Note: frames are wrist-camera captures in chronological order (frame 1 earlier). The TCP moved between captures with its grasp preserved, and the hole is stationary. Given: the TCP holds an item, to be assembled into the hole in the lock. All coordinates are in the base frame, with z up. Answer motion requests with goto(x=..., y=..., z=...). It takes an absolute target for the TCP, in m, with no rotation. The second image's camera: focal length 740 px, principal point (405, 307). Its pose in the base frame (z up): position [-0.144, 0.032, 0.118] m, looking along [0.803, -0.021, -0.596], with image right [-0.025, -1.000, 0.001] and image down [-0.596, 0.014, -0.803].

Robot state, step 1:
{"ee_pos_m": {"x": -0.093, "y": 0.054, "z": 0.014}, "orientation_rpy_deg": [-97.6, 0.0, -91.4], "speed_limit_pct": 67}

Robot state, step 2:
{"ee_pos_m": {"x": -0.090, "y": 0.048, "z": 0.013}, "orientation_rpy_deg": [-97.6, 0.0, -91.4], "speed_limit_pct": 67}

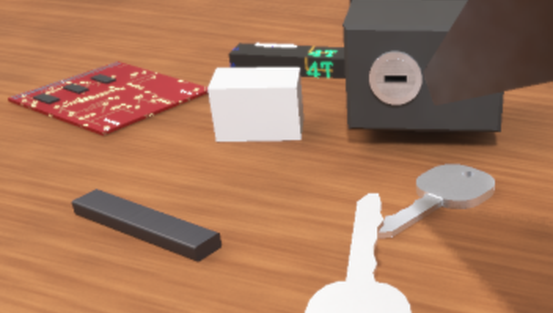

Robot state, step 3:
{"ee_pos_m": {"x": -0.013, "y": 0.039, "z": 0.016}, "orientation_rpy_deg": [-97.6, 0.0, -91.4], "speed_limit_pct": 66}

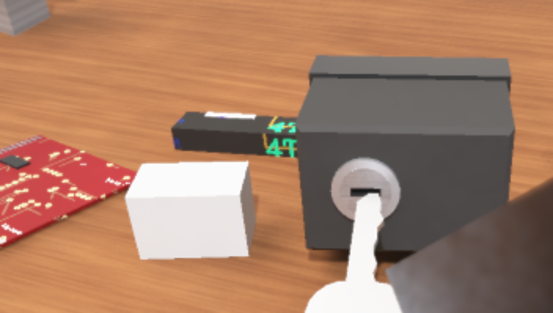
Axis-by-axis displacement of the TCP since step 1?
{"x": 0.080, "y": -0.015, "z": 0.002}

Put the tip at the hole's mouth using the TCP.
goto(x=-0.010, y=0.041, z=0.015)
